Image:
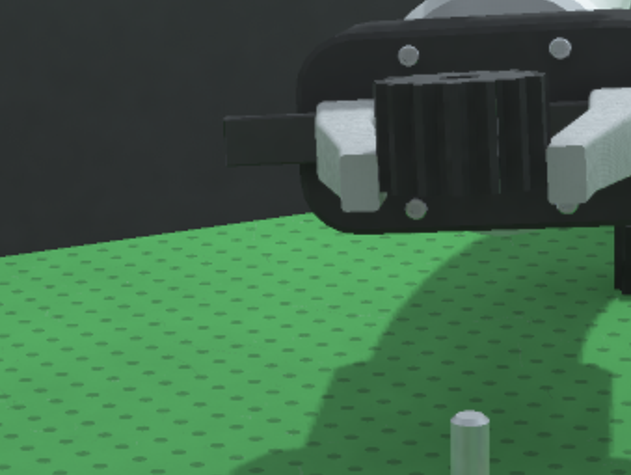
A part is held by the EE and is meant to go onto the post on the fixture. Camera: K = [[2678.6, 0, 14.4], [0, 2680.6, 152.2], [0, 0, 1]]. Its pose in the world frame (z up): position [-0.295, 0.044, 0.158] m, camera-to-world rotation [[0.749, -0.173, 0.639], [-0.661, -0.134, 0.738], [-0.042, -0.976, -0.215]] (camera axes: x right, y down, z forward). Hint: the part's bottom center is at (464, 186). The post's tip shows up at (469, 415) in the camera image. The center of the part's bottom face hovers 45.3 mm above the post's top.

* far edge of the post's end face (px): (469, 410)
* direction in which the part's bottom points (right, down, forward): [0.06, 0.99, 0.08]
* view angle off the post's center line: 71.9°
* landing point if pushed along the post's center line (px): (466, 412)
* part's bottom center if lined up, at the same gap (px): (468, 188)
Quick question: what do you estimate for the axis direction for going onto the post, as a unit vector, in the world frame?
[0.00, 0.00, -1.00]
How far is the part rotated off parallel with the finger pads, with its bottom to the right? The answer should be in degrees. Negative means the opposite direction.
0.0
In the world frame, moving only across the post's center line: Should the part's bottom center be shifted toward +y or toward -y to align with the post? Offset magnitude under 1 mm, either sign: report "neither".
-y
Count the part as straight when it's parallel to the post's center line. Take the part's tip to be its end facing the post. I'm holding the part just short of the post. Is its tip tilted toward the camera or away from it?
Toward the camera.
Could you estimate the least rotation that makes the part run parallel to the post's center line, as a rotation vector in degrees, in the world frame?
[6, -4, 0]
